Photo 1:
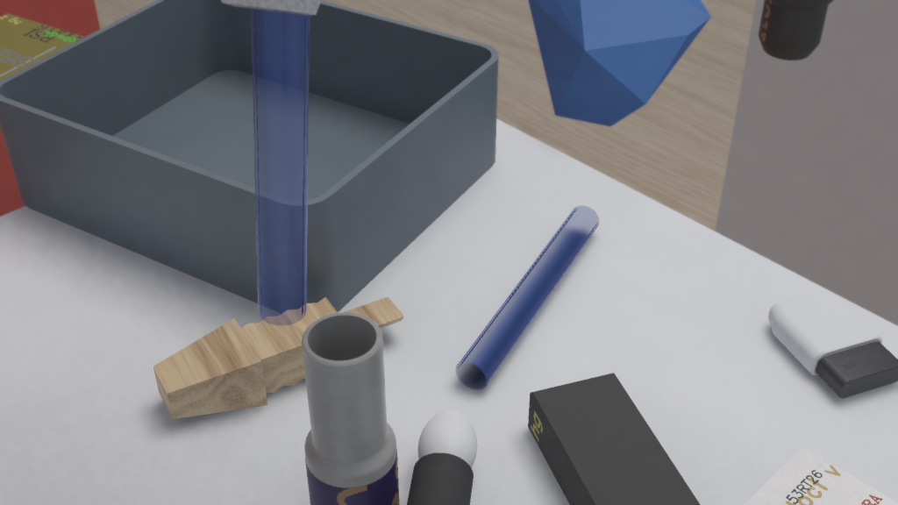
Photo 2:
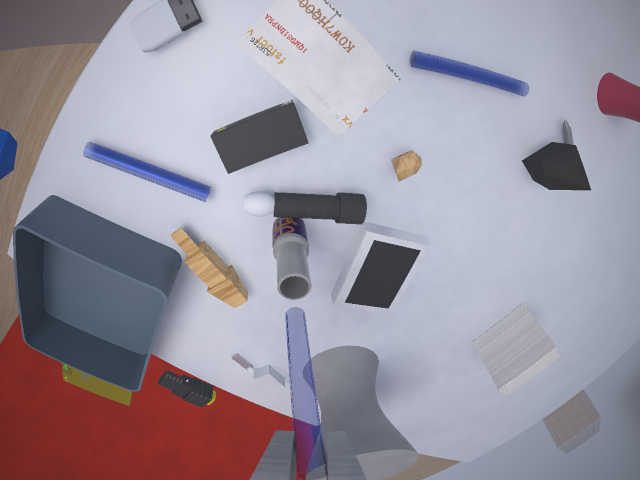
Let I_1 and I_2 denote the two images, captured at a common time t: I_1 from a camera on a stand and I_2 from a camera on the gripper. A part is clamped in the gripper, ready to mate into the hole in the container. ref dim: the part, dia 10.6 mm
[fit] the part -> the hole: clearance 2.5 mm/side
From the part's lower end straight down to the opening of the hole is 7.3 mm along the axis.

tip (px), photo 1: [282, 310]
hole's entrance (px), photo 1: [342, 337]
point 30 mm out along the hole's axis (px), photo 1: [333, 229]
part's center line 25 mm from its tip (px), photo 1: [281, 218]
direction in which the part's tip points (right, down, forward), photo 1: [-0.09, 0.80, 0.60]
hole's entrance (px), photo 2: [294, 287]
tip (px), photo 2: [295, 314]
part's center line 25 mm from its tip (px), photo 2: [298, 347]
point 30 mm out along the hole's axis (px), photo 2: [298, 329]
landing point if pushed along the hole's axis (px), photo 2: [294, 305]
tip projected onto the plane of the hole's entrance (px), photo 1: [285, 335]
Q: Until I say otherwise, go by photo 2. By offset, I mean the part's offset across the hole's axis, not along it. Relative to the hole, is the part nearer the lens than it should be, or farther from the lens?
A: Farther
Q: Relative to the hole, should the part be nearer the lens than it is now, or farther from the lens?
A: Nearer
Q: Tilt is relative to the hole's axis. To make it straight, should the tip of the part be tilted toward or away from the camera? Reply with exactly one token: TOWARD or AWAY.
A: TOWARD
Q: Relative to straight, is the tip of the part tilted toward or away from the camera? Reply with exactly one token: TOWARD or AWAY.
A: AWAY
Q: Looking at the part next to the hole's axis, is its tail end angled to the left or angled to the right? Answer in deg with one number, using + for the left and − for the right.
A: 0
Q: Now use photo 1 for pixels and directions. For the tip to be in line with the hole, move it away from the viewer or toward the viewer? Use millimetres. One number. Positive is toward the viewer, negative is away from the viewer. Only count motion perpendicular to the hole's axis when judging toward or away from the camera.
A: +2.9
